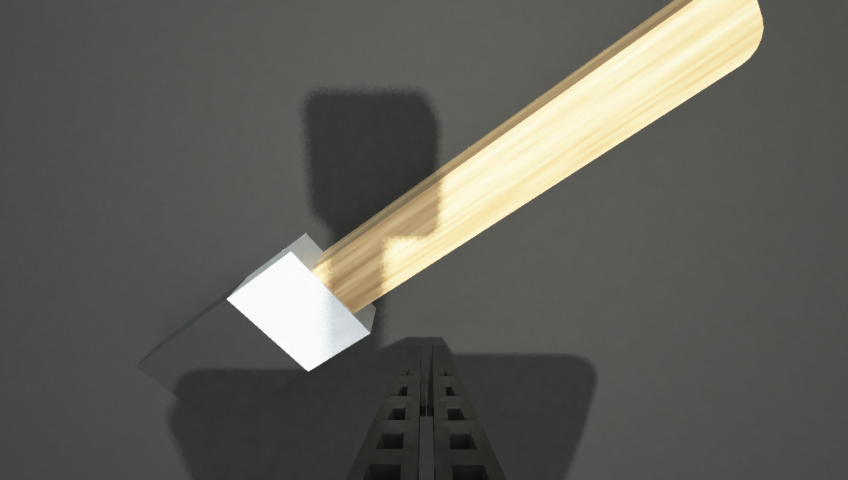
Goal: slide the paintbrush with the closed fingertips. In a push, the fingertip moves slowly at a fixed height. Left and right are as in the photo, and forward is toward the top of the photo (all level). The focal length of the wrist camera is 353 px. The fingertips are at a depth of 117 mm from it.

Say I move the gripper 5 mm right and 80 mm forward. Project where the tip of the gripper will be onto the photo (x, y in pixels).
(450, 89)

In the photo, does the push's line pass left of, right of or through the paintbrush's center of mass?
Right of it

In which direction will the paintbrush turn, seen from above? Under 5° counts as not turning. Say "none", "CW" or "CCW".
CCW

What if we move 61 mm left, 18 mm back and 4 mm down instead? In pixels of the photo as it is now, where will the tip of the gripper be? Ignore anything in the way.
(258, 380)

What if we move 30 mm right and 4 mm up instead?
(521, 359)
